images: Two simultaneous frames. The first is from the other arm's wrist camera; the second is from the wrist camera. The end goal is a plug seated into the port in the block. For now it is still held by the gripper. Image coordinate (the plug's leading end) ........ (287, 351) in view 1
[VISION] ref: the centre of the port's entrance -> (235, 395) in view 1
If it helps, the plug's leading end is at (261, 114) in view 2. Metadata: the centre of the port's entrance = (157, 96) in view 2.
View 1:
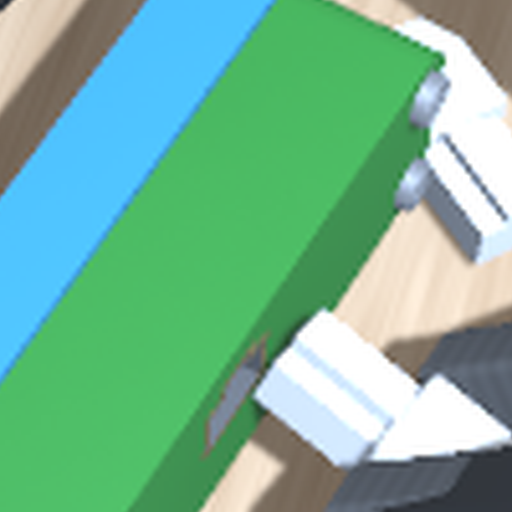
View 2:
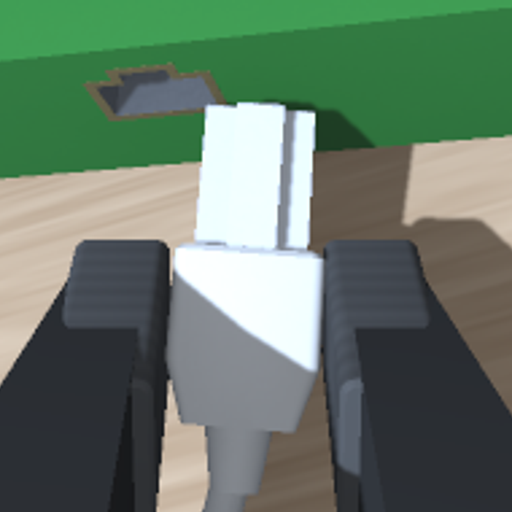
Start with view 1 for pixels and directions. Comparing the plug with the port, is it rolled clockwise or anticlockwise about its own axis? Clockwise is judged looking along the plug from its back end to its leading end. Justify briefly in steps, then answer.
Across its leading end, its midline runs from (262, 379) to (311, 324)
Matched to the port, that would run from (258, 385) to (315, 318)
So it's rolled about 14° clockwise
So: Clockwise

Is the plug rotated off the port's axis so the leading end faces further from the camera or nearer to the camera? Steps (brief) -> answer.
If it were straight, the plug would be seen about 78° from end-on
It's seen about 86° from end-on
Its back end leans 86 - 78 = 8° further from the camera, so its leading end points nearer to the camera
So: Nearer

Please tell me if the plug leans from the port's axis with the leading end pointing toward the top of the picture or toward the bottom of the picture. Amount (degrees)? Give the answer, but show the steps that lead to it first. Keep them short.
Leading end at (287, 351)
10 mm back along its center line: (353, 405)
If it were straight, that would be at (362, 389)
The difference has a component of 18.1 px toward the bottom of the picture
At about 8.69 px/mm, that's 18.1 / 8.69 = 2.1 mm
Its back end leans asin(2.1 / 10) = 12° that way, so its leading end points toward the top of the picture
So: Up, 12°

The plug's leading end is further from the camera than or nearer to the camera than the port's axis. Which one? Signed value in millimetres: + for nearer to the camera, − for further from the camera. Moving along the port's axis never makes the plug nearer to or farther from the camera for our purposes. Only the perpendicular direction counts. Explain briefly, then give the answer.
View 1: leading end at (287, 351), port at (235, 395)
View 2: leading end at (261, 114), port at (157, 96)
Let g be the gap along the axis, d the offset away from view 1's camera, and s the offset downward in view 1
s ≈ -7.2 mm
In view 1 it looks 3.1 mm out along the axis: 0.98 g + 0.22 d = 3.1
In view 2 it looks 11.4 mm across the axis (right is positive): 0.76 d - 0.65 s = 11.4
Solving: g = 1.2 mm, d = 8.8 mm
So: -8.8

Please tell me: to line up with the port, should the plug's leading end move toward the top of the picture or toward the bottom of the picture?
Down

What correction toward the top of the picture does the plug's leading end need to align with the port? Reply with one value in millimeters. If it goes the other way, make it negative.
-7.2
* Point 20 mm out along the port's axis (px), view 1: (389, 474)
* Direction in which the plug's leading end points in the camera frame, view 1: [-0.78, -0.63, 0.01]
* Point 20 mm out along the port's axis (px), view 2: (144, 274)
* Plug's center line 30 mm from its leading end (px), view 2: (240, 404)
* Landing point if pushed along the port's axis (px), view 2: (261, 104)
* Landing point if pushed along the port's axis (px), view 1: (278, 347)

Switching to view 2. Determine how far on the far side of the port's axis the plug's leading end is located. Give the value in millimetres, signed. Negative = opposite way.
0.7
